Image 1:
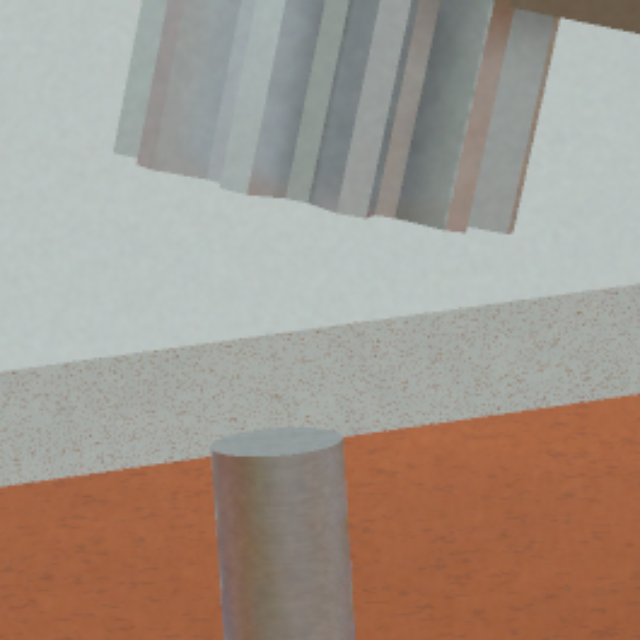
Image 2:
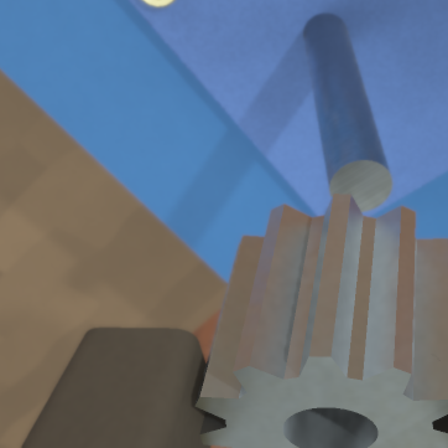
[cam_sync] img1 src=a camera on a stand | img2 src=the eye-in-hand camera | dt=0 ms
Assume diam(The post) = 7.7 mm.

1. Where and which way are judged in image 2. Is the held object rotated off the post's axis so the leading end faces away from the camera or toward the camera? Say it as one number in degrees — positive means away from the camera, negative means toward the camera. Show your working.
If it were straight, the held object would be seen about 43° from end-on
It's seen about 52° from end-on
Its tail end leans 52 - 43 = 9° away from the camera, so its leading end points toward the camera
Answer: -9
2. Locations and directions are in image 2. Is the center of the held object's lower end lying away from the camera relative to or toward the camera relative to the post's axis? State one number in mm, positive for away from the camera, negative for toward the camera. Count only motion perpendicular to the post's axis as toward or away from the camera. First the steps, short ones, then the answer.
Image 2: leading end at (348, 272), post at (361, 186)
Image 1: leading end at (313, 190), post at (276, 441)
Let g be the gap along the axis, d the offset away from image 2's camera, and s the offset to the right in image 2
s ≈ -3.2 mm
In image 2 it looks 8.1 mm out along the axis: 0.59 g + 0.8 d + 0.02 s = 8.1
In image 1 it looks 13.8 mm out along the axis: 0.98 g + 0.2 d + 0.06 s = 13.8
Solving: g = 14.4 mm, d = -0.4 mm
Answer: -0.4
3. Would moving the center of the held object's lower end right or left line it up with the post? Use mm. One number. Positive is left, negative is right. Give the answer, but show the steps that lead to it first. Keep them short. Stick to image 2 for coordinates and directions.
Leading end at (348, 272), post at (361, 186)
Gap along the axis ≈ 14.4 mm
Pushed straight on, it lands at (334, 190)
Its miss has a component of 27.3 px left
Scale that way ≈ 8.43 px/mm
Offset = 27.3 / 8.43 = 3.2 mm
Answer: -3.2
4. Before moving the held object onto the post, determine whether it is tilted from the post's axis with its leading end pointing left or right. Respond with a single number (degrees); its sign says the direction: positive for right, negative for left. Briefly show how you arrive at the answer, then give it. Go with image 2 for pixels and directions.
Leading end at (348, 272)
10 mm back along its center line: (338, 359)
If it were straight, that would be at (362, 346)
The difference has a component of 25.9 px left
At about 11.11 px/mm, that's 25.9 / 11.11 = 2.3 mm
Its tail end leans asin(2.3 / 10) = 13° that way, so its leading end points right
Answer: +13
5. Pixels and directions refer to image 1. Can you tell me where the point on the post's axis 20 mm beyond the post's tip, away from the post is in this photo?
(253, 89)
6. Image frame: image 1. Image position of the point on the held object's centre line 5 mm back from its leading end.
(331, 101)
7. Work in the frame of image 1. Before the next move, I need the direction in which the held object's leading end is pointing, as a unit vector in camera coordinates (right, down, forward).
[-0.19, 0.95, 0.27]
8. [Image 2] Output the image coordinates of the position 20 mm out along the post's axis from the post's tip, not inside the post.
(389, 306)
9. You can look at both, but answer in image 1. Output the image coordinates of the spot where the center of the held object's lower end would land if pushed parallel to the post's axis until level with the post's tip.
(329, 443)
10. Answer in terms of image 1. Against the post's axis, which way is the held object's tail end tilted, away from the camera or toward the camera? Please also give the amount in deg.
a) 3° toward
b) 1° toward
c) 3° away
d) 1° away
c
